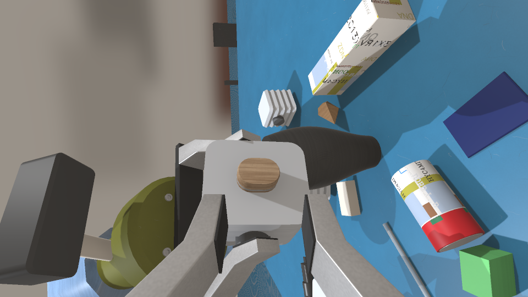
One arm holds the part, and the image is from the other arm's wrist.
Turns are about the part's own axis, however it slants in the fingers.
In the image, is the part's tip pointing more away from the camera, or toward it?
Toward

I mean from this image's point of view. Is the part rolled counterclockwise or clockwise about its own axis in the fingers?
Clockwise

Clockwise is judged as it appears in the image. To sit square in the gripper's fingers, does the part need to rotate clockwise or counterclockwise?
Counterclockwise

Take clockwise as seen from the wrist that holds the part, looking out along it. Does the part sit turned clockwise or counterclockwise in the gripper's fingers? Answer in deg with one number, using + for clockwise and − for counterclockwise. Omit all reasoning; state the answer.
-6
